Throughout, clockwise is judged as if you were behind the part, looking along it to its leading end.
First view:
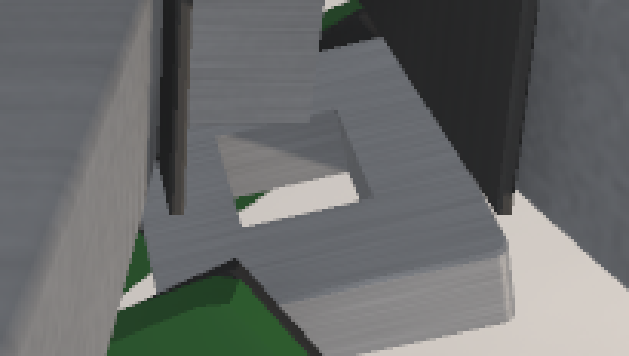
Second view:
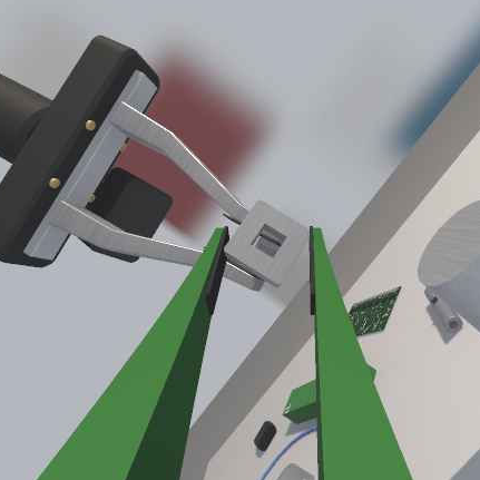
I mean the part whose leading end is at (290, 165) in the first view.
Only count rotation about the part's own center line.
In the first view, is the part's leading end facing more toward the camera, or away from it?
toward
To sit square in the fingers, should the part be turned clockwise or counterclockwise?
counterclockwise
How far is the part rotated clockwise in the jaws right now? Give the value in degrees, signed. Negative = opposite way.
30
